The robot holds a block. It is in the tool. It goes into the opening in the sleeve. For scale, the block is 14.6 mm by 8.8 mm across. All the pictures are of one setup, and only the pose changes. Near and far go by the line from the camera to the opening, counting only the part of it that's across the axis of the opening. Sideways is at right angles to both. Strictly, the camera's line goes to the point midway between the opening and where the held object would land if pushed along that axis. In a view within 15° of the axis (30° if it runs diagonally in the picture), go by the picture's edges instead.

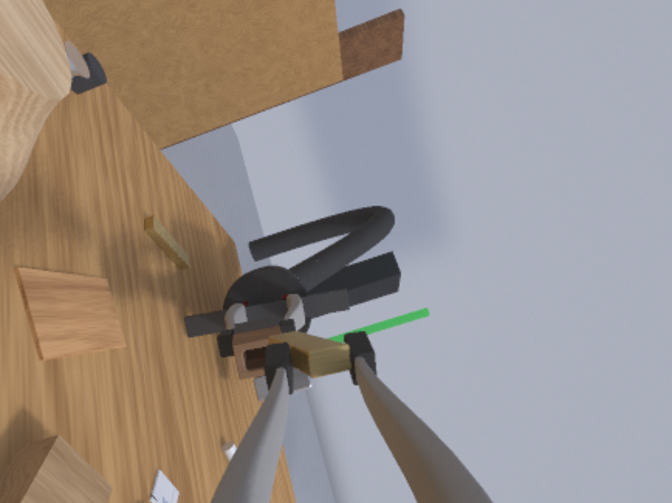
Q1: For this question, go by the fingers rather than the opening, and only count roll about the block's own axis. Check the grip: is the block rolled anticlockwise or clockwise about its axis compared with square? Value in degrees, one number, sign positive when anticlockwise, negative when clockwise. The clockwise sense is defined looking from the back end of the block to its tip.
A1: 0

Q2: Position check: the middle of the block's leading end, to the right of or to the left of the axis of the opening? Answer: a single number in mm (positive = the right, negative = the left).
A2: 12.4

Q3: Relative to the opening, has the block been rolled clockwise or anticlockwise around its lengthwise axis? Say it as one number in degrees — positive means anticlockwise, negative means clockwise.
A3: -3
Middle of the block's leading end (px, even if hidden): (284, 342)
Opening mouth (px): (260, 358)
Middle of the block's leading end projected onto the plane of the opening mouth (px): (281, 334)

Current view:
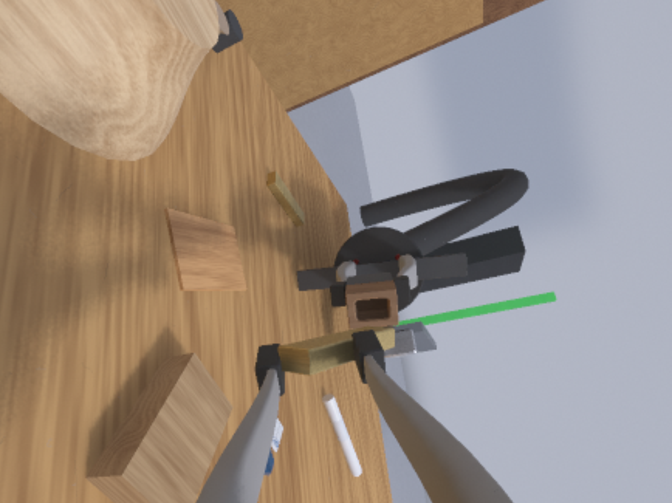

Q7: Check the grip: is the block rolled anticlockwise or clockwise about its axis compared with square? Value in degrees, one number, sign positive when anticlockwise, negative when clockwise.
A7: -8

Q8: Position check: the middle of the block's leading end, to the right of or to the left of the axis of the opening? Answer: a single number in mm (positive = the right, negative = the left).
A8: 2.0

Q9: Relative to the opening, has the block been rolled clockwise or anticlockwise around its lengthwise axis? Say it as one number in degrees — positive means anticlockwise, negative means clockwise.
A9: 0
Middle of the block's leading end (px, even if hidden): (380, 336)
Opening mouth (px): (372, 309)
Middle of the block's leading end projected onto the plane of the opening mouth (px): (377, 318)

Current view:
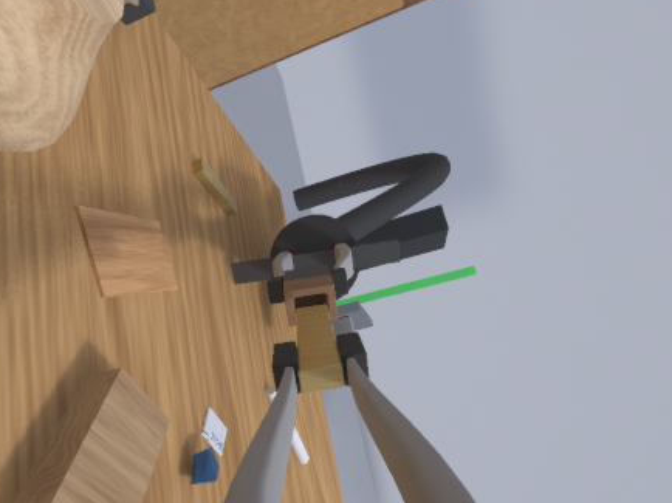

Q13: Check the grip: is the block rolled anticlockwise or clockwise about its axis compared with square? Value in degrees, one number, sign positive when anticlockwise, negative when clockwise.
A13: 0

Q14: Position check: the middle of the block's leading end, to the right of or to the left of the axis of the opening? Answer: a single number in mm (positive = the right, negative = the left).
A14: 0.0

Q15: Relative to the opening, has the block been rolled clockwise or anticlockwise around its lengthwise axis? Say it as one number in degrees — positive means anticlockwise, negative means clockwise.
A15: 0
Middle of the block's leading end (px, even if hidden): (312, 314)
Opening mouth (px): (311, 305)
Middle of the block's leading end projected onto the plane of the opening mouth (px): (311, 305)

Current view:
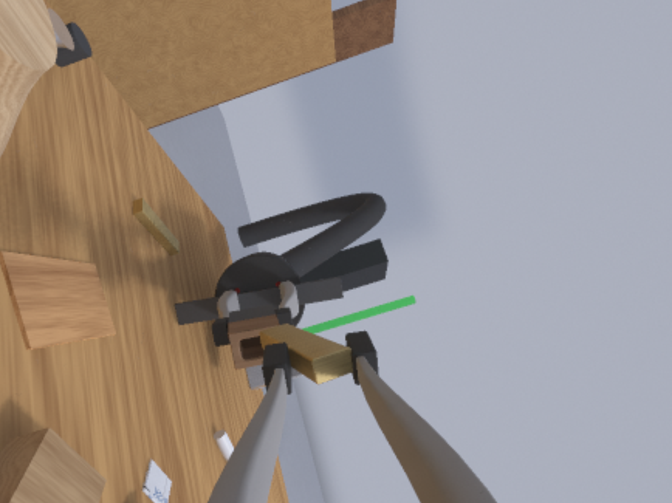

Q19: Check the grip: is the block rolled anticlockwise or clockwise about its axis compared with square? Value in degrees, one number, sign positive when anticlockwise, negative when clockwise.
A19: 2

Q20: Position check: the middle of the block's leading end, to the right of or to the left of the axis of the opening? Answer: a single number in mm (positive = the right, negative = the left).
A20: 9.5

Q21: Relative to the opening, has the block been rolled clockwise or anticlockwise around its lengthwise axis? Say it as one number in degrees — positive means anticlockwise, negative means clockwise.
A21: 1
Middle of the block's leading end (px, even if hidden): (275, 336)
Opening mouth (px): (257, 347)
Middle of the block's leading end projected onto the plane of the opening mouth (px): (273, 329)

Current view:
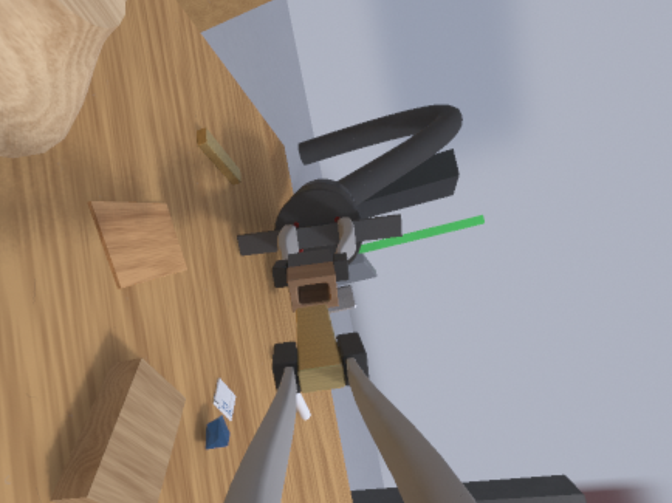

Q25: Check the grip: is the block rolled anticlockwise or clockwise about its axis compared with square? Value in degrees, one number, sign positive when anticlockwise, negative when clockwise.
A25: 0

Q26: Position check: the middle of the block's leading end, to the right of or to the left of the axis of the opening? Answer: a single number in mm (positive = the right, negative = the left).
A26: -1.4

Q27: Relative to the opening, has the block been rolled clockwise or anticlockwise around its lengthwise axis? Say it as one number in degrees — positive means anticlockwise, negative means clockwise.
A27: 0
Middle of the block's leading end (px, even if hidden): (312, 314)
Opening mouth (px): (313, 293)
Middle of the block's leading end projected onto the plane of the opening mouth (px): (310, 290)

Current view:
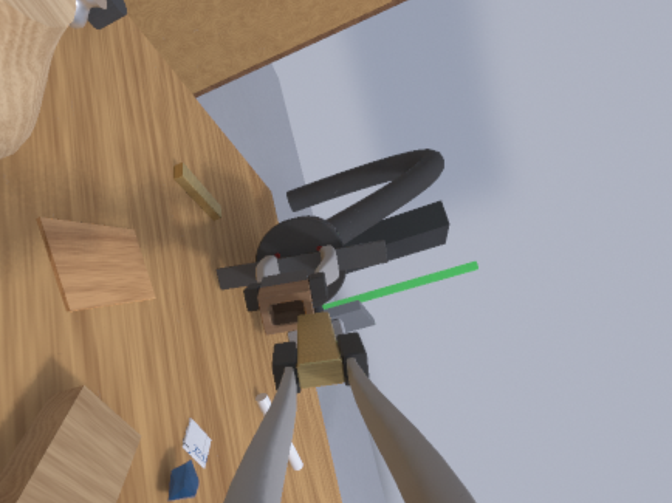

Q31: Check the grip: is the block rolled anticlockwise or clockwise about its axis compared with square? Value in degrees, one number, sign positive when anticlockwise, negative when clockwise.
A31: 0

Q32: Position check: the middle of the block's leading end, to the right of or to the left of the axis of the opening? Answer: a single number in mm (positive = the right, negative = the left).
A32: 12.4

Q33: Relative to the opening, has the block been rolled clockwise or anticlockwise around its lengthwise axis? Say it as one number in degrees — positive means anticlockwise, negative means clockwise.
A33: -2
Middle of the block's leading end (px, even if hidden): (314, 322)
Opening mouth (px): (287, 313)
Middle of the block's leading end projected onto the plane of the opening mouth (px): (313, 317)

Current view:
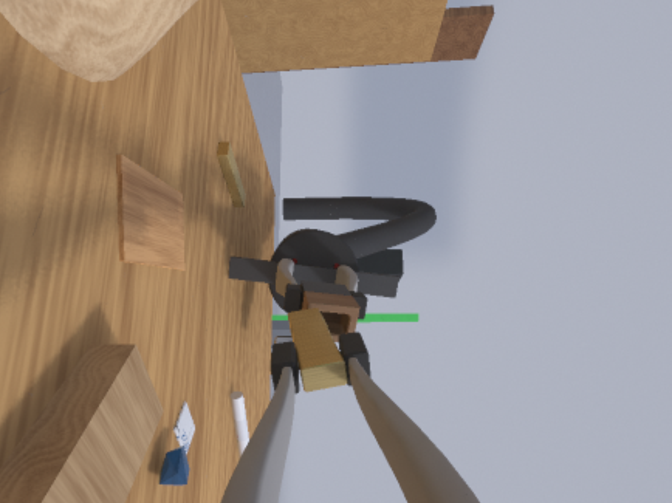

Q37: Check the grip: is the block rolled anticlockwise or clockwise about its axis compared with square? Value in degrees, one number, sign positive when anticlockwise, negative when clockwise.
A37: 0

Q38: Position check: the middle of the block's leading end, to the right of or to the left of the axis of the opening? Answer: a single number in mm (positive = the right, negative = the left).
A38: -11.3

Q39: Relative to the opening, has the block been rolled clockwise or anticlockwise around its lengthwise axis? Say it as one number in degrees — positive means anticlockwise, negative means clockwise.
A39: 16
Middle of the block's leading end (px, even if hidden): (304, 318)
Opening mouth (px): (331, 323)
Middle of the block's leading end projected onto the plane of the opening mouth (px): (303, 316)

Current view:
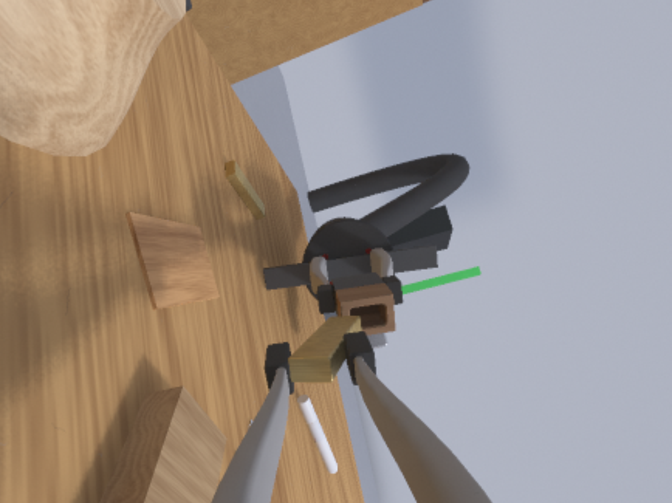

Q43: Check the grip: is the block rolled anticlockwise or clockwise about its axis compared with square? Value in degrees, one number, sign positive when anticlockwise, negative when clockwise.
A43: -2

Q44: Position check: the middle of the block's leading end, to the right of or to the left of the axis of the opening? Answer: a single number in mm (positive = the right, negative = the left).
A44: -11.3

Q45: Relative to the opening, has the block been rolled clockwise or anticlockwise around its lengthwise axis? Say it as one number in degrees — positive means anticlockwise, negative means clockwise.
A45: 0
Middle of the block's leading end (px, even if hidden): (345, 325)
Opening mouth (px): (368, 316)
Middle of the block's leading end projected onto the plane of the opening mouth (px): (344, 322)
